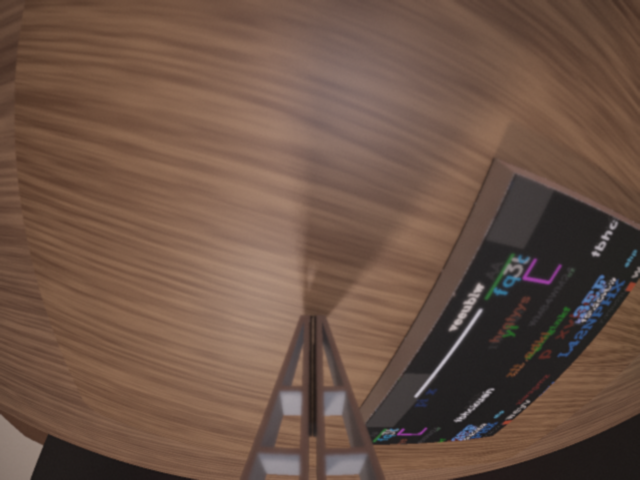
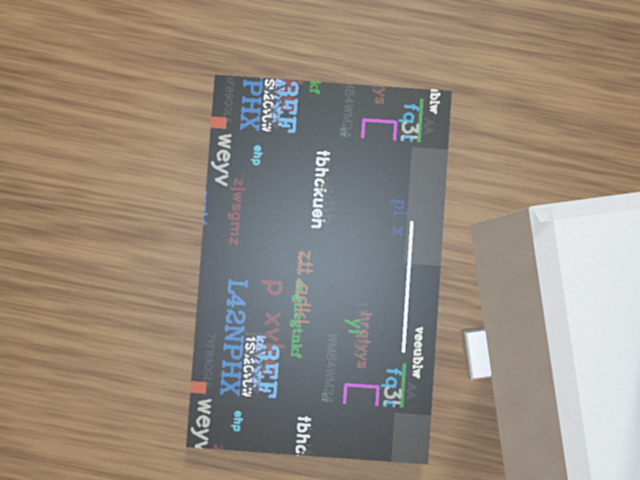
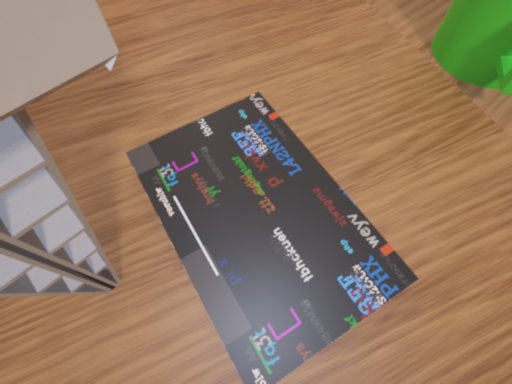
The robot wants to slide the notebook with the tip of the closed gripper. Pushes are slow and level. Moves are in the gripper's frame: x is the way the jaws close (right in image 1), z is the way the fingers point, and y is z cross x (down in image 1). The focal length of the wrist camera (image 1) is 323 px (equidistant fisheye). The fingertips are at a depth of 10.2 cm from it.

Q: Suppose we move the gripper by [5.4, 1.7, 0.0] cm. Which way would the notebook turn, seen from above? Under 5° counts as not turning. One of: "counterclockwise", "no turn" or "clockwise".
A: no turn

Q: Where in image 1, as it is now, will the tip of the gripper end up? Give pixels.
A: [454, 349]

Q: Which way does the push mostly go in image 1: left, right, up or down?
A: right

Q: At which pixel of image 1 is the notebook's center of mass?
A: [501, 357]
